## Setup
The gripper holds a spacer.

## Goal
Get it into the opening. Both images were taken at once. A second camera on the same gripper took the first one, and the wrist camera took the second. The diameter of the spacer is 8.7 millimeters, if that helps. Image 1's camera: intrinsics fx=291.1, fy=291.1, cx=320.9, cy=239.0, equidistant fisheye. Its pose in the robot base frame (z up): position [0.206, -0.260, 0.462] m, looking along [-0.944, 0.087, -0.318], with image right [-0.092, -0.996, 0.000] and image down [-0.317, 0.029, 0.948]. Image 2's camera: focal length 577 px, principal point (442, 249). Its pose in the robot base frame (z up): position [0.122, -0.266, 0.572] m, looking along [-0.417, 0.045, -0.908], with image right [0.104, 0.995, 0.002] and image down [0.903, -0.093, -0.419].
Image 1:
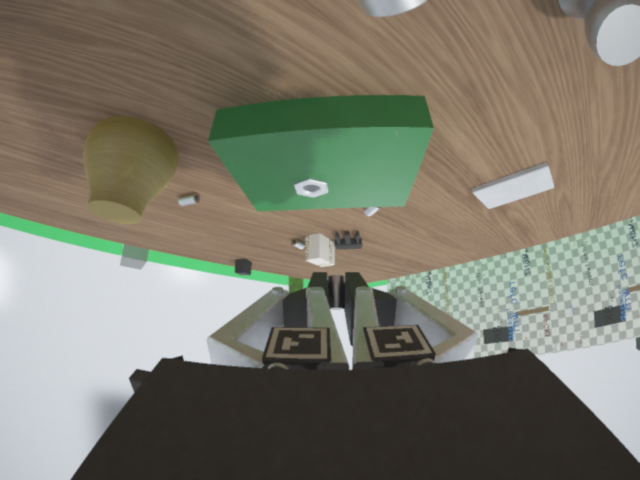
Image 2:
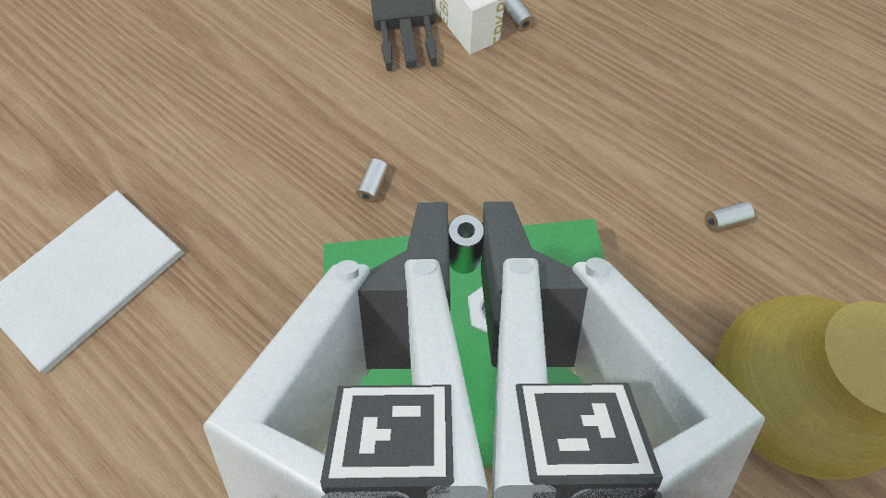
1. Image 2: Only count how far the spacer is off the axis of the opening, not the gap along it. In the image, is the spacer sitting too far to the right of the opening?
No

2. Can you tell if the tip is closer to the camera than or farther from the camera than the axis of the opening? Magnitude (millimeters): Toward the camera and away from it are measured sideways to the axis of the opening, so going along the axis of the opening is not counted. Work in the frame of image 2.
Closer, 6.4 mm

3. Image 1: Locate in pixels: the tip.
(335, 276)

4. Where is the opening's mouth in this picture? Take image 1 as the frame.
(311, 189)

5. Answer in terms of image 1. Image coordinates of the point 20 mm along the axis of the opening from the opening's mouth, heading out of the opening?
(310, 221)

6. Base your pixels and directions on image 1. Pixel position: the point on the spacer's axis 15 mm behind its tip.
(336, 306)

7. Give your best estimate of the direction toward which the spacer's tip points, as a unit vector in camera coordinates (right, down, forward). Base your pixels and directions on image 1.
[0.00, -0.95, 0.32]

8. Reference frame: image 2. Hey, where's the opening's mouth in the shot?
(496, 307)

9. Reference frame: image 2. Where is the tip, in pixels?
(463, 258)

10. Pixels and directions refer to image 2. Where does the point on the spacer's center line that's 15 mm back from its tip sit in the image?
(466, 232)

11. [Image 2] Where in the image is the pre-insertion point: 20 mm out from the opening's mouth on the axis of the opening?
(501, 286)

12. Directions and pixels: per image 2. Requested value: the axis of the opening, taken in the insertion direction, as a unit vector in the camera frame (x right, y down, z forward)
[0.00, 0.42, 0.91]

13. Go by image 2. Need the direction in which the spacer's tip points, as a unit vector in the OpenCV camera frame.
[0.00, 0.42, 0.91]

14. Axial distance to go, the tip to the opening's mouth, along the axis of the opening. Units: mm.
51.3 mm

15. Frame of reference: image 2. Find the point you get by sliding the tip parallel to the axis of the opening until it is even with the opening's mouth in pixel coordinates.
(458, 318)

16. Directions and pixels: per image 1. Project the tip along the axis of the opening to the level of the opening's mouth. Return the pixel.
(334, 186)

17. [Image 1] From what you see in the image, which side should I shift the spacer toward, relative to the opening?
The left

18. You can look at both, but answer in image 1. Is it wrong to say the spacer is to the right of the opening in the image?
No
